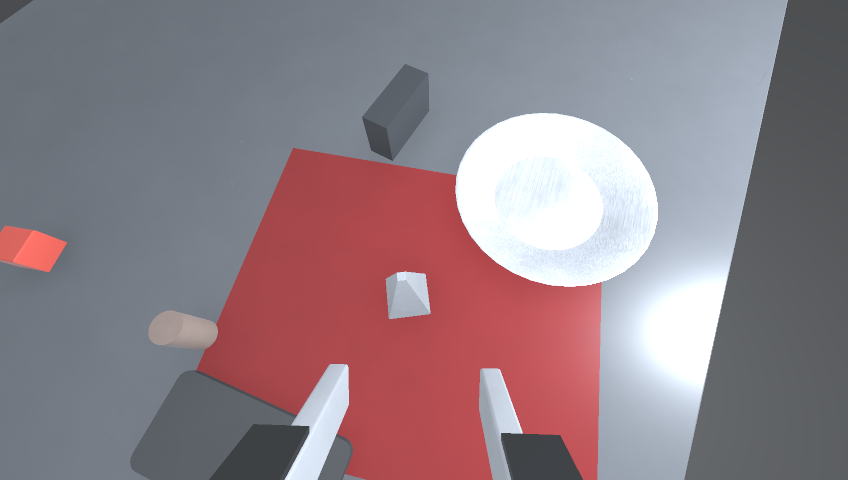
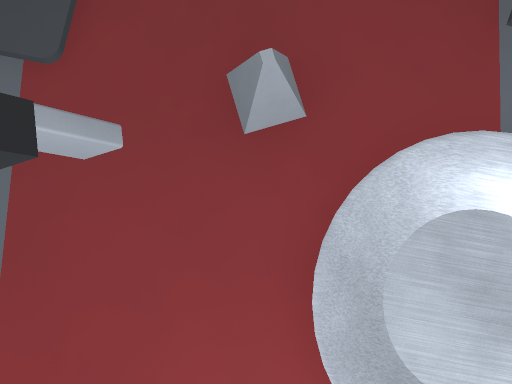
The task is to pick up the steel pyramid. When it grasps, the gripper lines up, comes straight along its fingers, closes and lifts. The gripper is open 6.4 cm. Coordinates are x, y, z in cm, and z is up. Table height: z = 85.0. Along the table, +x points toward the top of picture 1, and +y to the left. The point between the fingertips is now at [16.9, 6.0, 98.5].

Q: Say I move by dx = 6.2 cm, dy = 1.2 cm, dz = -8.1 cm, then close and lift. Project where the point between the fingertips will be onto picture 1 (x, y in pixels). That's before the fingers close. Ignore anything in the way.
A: [404, 298]

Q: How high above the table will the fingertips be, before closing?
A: 5.4 cm

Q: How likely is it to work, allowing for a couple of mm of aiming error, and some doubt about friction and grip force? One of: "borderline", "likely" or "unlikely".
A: borderline

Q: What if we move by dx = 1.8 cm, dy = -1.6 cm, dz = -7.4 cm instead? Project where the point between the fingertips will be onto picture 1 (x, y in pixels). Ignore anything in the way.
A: [442, 357]

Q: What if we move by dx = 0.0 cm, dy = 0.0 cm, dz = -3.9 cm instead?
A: [417, 386]
